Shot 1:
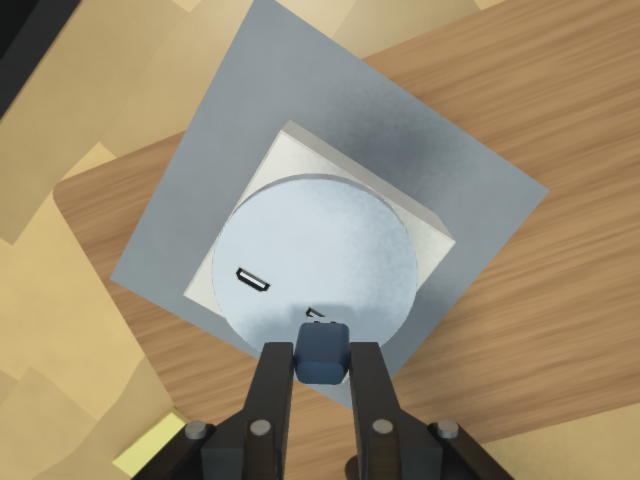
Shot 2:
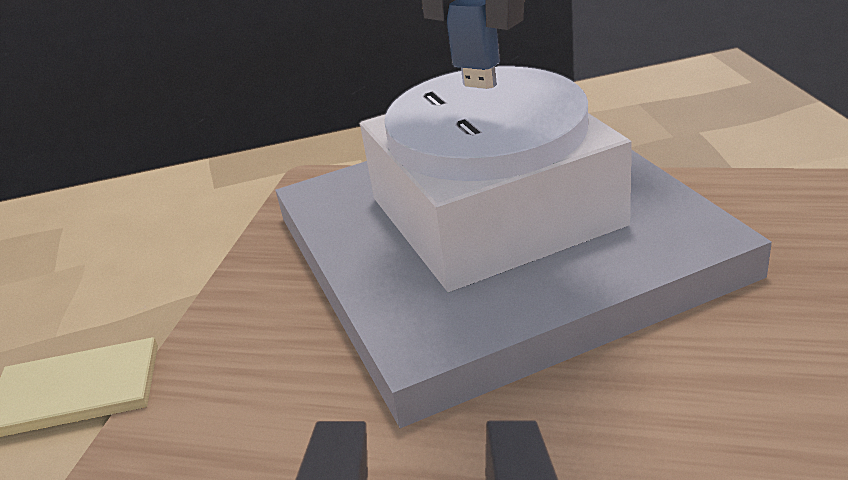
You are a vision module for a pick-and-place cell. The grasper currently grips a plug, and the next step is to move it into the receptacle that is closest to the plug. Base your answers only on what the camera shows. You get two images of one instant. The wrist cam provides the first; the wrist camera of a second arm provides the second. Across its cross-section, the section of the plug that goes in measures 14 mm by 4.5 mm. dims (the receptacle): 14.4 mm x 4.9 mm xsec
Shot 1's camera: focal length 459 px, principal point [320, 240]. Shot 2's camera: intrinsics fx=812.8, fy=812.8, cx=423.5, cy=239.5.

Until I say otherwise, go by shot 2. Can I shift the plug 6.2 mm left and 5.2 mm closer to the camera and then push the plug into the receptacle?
No. Tilt the plug's tail end 2° closer to the camera, pivoting on its leading end. Roll it 33° clockwise, as seen from its tail end. Then make that move, and guide it straight in.
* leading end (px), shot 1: [325, 322]
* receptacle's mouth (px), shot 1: [321, 320]
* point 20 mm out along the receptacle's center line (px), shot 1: [319, 347]
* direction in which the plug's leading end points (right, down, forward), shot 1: [0.07, -0.32, 0.94]
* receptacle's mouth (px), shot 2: [467, 127]
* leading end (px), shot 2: [478, 85]
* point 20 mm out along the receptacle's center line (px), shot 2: [462, 80]
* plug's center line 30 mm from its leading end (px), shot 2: [470, 10]
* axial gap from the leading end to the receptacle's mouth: 14.7 mm
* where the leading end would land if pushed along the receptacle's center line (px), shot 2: [481, 119]
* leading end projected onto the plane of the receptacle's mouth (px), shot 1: [326, 303]

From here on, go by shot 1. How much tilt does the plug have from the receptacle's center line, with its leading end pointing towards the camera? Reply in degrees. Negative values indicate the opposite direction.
-1

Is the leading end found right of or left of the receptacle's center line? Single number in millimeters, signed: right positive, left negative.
+1.9

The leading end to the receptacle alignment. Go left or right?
left
